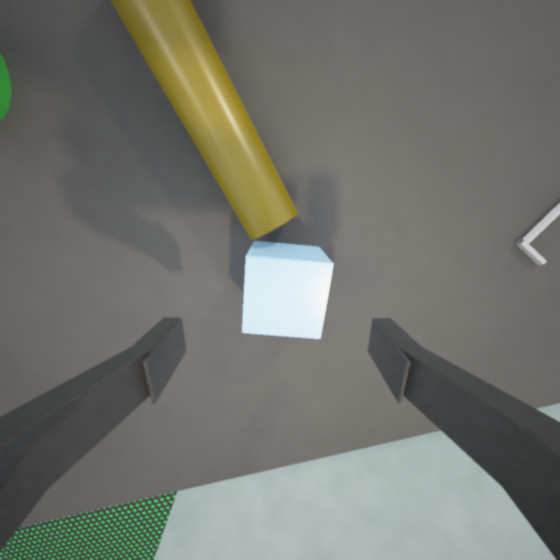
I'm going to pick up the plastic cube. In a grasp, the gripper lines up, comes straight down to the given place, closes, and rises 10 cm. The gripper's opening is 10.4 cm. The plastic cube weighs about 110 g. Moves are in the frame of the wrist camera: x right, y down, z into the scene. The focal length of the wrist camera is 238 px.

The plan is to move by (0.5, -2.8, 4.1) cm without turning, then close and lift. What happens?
It's held firmly, and lifts cleanly.

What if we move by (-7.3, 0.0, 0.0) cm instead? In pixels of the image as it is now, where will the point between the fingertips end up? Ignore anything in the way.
(146, 334)

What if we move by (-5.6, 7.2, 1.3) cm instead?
(186, 447)
